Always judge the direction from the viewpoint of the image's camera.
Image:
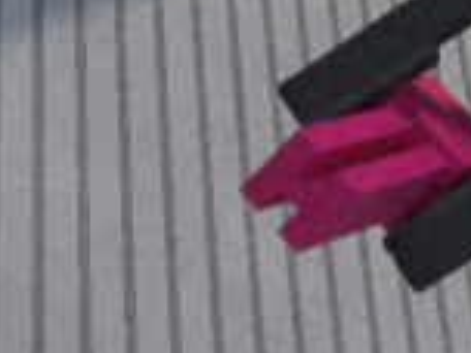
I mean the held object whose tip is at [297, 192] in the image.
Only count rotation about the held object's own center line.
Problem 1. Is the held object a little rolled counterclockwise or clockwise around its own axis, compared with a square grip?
counterclockwise
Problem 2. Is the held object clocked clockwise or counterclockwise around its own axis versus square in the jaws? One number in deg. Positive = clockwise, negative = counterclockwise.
-8
